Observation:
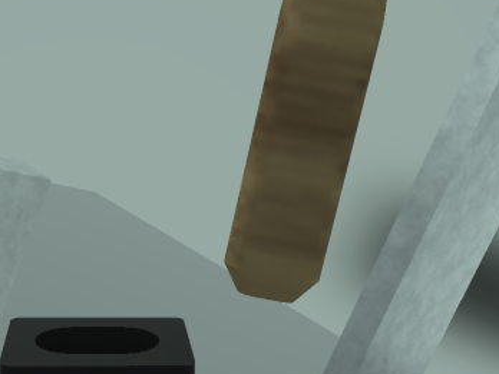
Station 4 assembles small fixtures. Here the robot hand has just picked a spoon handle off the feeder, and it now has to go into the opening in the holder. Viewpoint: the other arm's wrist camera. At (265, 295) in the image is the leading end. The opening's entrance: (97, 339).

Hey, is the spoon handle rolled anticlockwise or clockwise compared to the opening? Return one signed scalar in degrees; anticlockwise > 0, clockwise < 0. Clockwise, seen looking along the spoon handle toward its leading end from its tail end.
-2
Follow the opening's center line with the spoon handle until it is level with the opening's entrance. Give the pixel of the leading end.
(264, 302)
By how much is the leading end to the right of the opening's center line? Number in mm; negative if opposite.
+23.8
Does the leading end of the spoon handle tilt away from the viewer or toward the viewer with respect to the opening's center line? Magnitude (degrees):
4° toward
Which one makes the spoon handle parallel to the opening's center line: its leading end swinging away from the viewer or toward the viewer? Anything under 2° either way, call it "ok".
away
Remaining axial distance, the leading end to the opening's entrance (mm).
1.1 mm
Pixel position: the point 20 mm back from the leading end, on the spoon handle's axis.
(295, 166)
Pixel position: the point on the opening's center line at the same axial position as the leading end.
(97, 332)
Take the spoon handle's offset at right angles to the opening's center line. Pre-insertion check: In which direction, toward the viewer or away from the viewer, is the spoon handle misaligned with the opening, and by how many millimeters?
Away from the viewer, 18.5 mm
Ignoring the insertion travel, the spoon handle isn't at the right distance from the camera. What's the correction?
Bring it closer to the camera.
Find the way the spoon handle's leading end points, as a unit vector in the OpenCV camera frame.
[-0.18, 0.96, 0.23]
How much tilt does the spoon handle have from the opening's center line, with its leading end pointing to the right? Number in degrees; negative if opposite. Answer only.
-10
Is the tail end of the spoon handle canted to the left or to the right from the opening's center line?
right
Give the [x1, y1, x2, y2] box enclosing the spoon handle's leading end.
[237, 288, 293, 302]
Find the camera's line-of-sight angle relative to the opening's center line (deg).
69
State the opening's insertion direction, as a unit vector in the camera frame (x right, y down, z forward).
[0.00, 0.96, 0.28]
